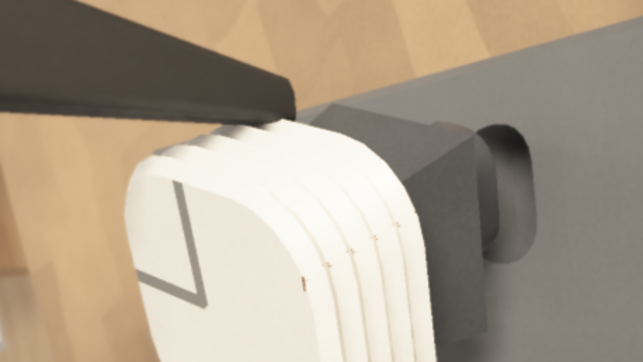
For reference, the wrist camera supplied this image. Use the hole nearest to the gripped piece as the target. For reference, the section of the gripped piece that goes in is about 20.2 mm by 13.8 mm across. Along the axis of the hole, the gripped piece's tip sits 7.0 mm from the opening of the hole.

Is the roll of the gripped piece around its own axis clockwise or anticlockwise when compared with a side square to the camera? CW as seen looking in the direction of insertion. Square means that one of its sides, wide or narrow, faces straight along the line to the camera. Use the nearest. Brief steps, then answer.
Across its tip, its midline runs from (456, 123) to (466, 246)
Square to the camera, that would run from (427, 128) to (494, 244)
So it's rolled about 34° clockwise
Answer: clockwise

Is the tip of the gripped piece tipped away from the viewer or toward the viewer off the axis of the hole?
away

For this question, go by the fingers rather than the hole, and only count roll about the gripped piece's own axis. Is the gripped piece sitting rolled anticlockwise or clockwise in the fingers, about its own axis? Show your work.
Across its tip, its midline runs from (456, 123) to (466, 246)
Square in the fingers, that would run from (439, 123) to (483, 248)
So it's rolled about 20° clockwise
Answer: clockwise

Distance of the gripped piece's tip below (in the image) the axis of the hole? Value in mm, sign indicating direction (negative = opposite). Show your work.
Tip at (461, 186), hole at (498, 194)
Gap along the axis ≈ 7.0 mm
Pushed straight in, it lands at (495, 185)
Its miss has a component of 9.3 px toward the top of the picture
Scale that way ≈ 6.82 px/mm
Offset = 9.3 / 6.82 = 1.4 mm
Answer: -1.4

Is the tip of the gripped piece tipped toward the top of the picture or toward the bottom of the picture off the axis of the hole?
up

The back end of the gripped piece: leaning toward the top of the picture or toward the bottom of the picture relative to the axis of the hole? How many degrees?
down, 20 degrees

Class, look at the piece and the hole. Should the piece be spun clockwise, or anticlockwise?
anticlockwise

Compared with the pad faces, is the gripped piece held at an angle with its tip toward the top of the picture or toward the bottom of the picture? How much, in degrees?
up, 22 degrees
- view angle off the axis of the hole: 44 degrees
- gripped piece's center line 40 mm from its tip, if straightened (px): (223, 197)
